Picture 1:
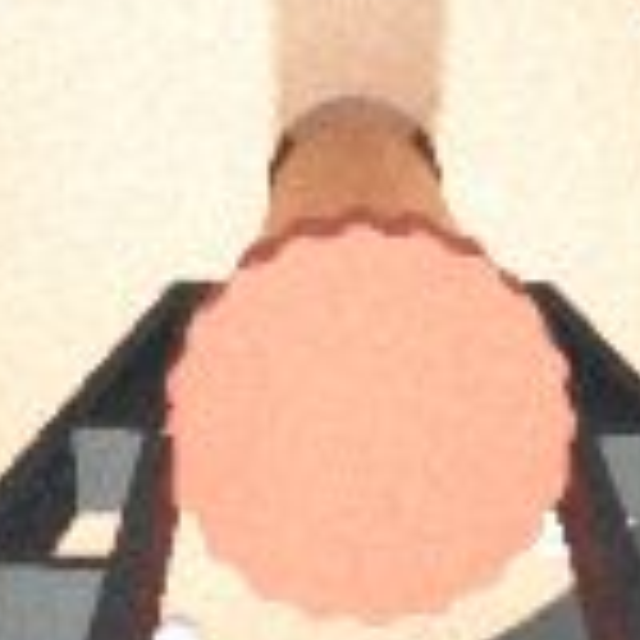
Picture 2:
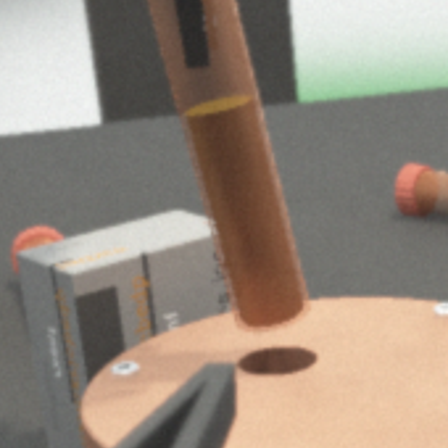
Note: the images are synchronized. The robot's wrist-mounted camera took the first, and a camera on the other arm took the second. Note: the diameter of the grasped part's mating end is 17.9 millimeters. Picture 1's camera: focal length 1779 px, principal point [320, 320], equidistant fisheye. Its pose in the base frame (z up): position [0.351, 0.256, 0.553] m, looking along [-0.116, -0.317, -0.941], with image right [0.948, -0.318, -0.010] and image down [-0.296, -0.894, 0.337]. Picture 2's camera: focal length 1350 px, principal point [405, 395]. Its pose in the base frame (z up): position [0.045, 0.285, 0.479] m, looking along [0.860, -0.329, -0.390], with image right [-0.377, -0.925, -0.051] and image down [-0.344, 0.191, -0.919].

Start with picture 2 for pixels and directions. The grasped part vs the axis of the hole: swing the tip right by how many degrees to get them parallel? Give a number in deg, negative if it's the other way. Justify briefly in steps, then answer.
Tip at [274, 319]
50 mm back along its center line: [220, 110]
If it were straight, that would be at [253, 105]
The difference has a component of 34.2 px left
At about 4.55 px/mm, that's 34.2 / 4.55 = 7.5 mm
Its tail end leans asin(7.5 / 50) = 9° that way, so its tip points right
Answer: -9
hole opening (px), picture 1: [354, 181]
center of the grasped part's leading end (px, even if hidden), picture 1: [356, 208]
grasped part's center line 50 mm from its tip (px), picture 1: [361, 292]
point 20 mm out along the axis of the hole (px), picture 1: [356, 233]
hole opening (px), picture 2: [277, 360]
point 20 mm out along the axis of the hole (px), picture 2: [270, 280]
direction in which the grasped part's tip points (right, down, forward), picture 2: [0.20, 0.90, 0.39]
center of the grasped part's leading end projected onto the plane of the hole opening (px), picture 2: [278, 360]
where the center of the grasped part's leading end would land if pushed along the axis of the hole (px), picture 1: [355, 181]
